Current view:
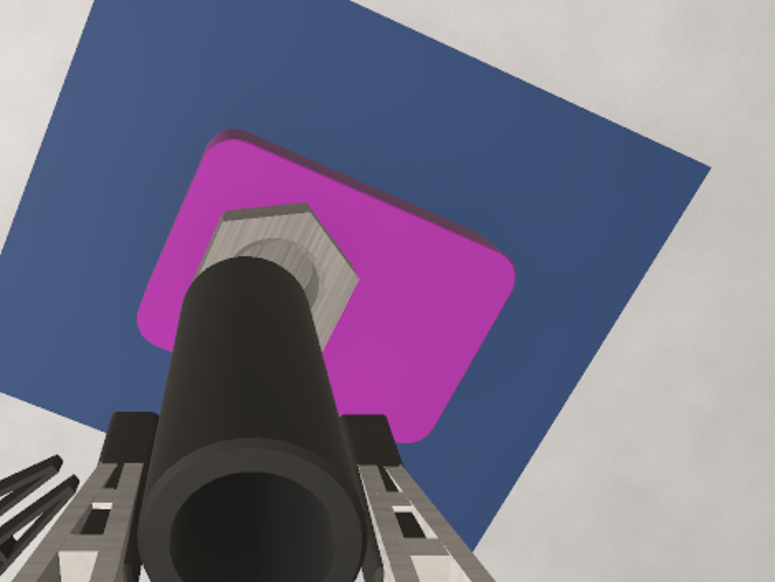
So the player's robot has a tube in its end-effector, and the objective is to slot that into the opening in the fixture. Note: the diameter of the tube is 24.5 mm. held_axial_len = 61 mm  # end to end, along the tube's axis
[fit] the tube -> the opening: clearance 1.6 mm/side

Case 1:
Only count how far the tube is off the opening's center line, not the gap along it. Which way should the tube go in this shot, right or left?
It should go right.
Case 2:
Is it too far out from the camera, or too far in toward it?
Too far in toward the camera, 23.4 mm.
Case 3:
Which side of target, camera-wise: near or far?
Near.
